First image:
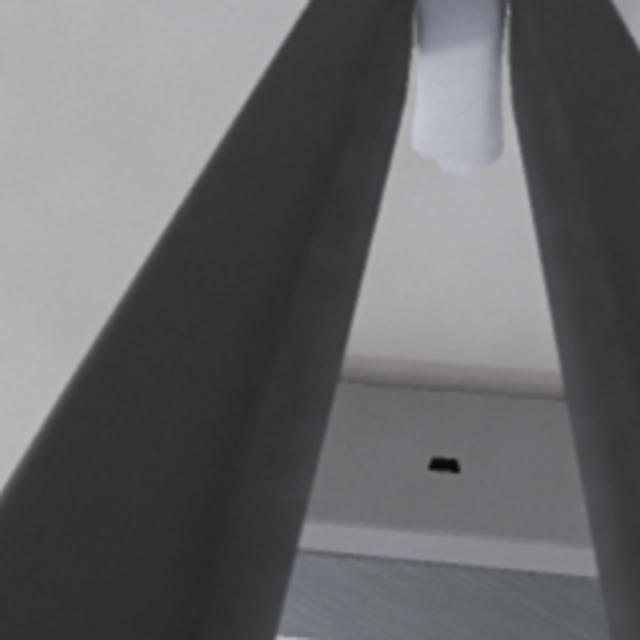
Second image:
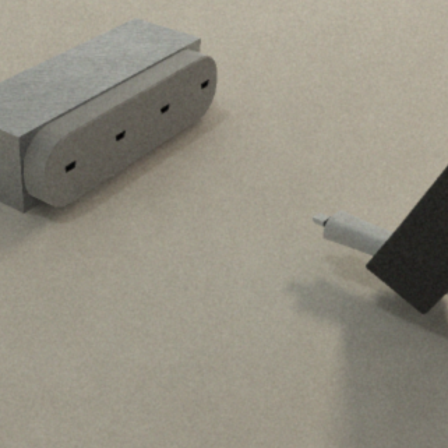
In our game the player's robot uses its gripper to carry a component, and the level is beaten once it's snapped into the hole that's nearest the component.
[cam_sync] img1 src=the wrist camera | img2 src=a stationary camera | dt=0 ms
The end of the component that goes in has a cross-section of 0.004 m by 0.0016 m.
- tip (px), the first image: (456, 169)
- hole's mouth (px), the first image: (444, 464)
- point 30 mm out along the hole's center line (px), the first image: (449, 343)
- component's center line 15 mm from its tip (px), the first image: (459, 79)
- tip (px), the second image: (315, 217)
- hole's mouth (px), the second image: (120, 136)
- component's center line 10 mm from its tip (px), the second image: (351, 231)
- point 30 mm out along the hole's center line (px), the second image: (207, 170)
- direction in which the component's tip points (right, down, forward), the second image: [-0.80, -0.34, 0.50]
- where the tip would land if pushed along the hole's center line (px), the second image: (120, 139)
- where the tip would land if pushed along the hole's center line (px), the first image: (445, 457)
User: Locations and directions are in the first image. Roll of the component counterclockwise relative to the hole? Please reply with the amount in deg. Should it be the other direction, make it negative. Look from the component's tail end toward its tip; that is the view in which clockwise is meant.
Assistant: -8.8
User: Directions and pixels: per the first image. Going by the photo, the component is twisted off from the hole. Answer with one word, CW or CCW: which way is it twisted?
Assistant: CW
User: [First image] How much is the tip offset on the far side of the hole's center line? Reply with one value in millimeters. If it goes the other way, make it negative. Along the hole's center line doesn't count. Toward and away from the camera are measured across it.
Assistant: 1.1
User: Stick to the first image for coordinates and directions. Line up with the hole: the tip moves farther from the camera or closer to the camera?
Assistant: closer
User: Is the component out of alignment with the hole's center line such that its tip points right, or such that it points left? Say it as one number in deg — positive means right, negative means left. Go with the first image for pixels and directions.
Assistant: 0.5
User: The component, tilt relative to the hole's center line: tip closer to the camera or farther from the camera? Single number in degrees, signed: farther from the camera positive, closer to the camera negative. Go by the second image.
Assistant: -0.4
